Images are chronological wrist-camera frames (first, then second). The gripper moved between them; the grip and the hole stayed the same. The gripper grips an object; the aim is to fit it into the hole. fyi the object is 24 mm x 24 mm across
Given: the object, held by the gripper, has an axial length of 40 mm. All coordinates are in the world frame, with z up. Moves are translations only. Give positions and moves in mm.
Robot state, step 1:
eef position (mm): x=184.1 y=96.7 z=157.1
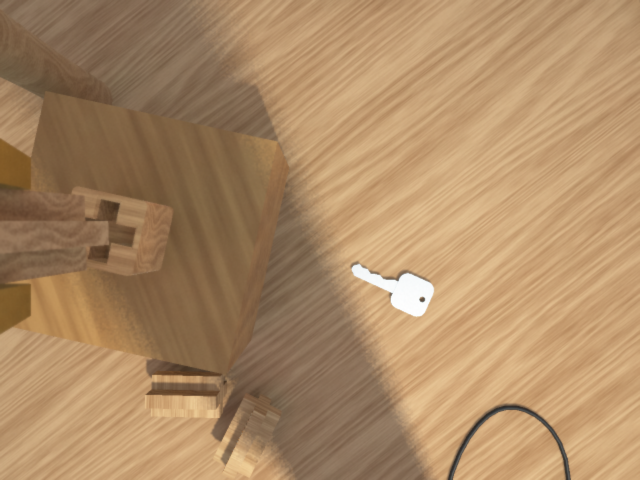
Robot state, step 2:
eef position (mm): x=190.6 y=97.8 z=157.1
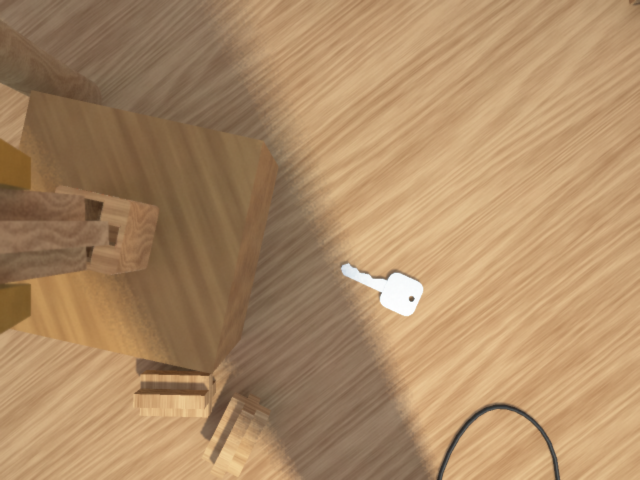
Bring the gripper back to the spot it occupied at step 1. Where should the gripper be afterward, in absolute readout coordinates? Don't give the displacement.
x=184.1 y=96.7 z=157.1

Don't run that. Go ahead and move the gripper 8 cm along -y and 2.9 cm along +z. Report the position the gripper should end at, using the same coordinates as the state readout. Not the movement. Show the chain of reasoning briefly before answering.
Now at x=190.6 y=97.8 z=157.1
Move by x=0.0 y=-80.0 z=29.0
x: 190.6 + 0.0 = 190.6
y: 97.8 - 80.0 = 17.8
z: 157.1 + 29.0 = 186.1
Answer: x=190.6 y=17.8 z=186.1
